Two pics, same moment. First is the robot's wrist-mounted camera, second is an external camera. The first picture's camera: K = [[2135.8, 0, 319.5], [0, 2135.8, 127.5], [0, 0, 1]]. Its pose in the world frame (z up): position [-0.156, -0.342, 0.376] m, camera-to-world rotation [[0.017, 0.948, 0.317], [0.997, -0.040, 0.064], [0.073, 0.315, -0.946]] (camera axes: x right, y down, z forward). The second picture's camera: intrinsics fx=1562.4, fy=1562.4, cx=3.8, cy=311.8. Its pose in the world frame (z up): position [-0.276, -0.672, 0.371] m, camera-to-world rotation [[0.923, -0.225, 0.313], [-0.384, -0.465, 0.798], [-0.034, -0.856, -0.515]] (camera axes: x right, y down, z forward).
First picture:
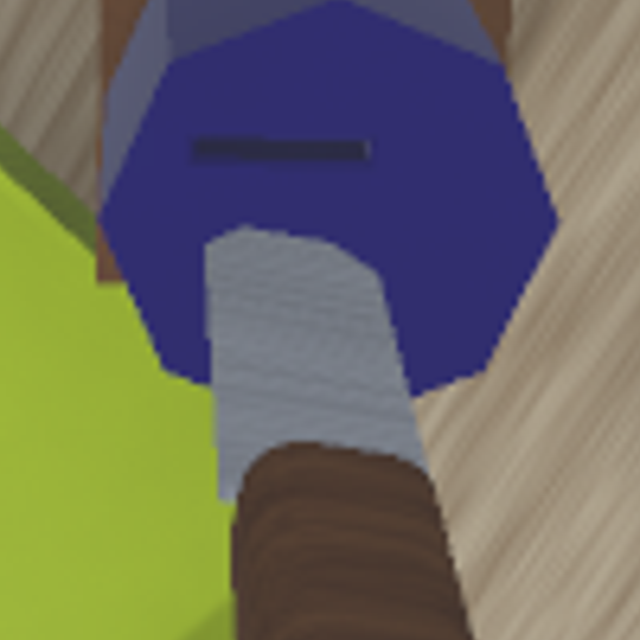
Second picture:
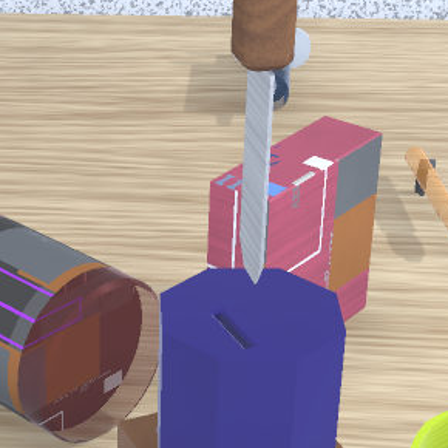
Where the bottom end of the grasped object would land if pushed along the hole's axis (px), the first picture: (279, 187)
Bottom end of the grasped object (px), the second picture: (250, 275)
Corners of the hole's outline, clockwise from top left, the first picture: (197, 140), (368, 142), (368, 162), (196, 160)
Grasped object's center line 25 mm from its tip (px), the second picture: (254, 198)
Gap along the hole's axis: 17 mm
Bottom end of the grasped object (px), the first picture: (287, 237)
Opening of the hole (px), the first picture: (282, 151)
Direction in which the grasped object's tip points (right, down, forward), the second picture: [0.03, 0.86, 0.52]
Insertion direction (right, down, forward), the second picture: [0.03, 0.86, 0.52]
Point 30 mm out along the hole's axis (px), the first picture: (298, 239)
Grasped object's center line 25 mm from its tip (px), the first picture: (301, 323)

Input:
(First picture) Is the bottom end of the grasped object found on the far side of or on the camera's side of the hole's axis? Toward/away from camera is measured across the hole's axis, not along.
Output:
Far side
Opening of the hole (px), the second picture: (232, 328)
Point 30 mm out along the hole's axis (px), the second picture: (236, 239)
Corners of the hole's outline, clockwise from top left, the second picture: (212, 312), (220, 310), (253, 345), (245, 346)

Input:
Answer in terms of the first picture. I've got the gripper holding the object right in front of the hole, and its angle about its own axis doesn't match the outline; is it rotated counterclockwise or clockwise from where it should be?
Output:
It's rotated 10° clockwise from where it should be.

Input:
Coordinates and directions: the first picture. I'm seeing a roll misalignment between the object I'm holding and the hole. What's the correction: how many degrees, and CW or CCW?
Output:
10° CCW
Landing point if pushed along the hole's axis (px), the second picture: (247, 325)

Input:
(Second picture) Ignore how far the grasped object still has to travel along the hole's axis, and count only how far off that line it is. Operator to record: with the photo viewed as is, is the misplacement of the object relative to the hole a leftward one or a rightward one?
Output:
Rightward

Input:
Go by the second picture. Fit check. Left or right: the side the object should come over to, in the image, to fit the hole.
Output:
Left

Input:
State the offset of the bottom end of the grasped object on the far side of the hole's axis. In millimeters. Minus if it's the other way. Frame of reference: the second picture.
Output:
2

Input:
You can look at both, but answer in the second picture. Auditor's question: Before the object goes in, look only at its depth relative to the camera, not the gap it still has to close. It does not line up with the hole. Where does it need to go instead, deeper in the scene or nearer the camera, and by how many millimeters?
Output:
Nearer the camera, 2 mm
